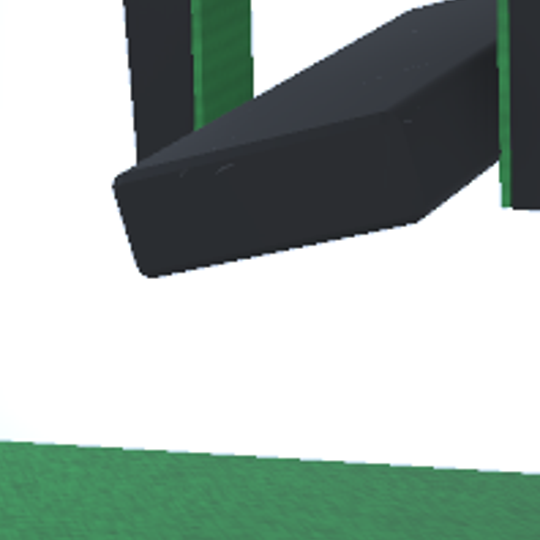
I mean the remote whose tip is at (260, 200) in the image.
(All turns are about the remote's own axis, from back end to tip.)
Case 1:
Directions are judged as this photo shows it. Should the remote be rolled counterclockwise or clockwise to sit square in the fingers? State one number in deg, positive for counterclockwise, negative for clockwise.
-16

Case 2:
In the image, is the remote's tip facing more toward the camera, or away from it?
Toward

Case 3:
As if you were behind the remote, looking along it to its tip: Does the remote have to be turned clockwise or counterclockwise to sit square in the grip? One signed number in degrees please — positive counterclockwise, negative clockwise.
16

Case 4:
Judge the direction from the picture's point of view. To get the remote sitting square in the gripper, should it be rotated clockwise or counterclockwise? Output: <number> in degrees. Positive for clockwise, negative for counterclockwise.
16

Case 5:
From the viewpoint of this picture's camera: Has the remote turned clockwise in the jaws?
No
